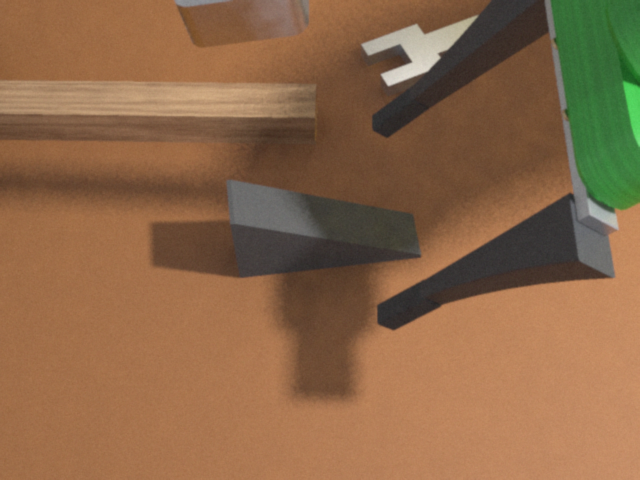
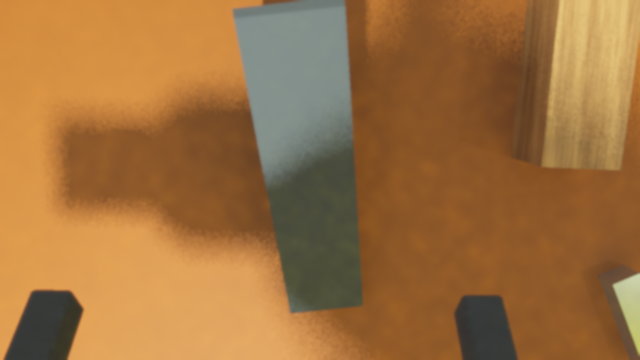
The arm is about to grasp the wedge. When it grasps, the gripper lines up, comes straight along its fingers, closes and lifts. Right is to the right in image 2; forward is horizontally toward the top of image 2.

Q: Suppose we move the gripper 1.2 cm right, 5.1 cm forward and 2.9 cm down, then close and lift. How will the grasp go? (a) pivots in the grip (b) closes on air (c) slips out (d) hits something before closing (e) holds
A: e

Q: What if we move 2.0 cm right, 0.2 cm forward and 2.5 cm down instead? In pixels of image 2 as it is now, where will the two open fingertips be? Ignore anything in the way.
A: (185, 259) and (501, 264)

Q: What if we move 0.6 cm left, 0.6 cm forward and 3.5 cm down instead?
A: (110, 238) and (408, 242)

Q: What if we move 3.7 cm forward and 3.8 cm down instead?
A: (127, 134) and (427, 139)
